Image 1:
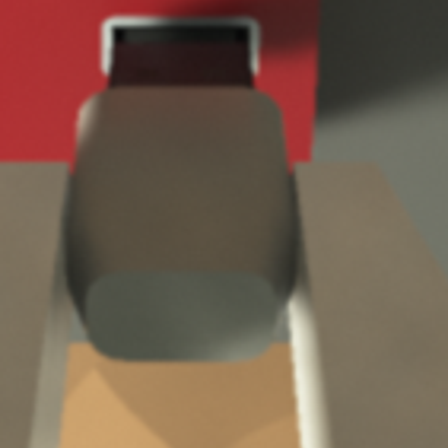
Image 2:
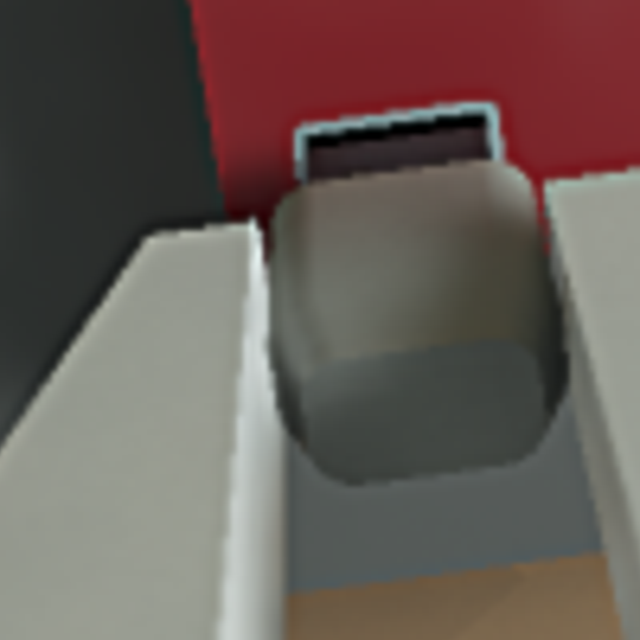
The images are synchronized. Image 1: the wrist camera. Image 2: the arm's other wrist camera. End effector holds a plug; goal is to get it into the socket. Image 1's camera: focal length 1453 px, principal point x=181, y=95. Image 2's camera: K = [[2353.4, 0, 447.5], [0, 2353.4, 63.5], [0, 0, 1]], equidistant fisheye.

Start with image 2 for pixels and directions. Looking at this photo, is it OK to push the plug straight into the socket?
Yes. It's lined up and straight, so guide it straight in.
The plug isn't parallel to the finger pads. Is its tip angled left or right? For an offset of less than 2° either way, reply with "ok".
ok
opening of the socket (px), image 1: x=180, y=48
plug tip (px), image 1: x=180, y=63
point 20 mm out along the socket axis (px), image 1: x=180, y=172
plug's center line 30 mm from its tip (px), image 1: x=181, y=274
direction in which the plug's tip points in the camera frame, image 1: [0.00, -0.50, 0.87]
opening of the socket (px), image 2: x=399, y=155
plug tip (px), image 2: x=400, y=168
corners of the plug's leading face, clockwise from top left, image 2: x=303, y=148, x=487, y=123, x=495, y=187, x=313, y=212
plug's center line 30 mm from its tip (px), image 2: x=420, y=373
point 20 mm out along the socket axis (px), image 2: x=411, y=279
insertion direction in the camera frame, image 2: [-0.06, -0.32, 0.94]
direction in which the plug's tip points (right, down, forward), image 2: [-0.05, -0.32, 0.95]
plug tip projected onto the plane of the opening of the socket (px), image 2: x=398, y=154
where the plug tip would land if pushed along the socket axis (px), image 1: x=180, y=49
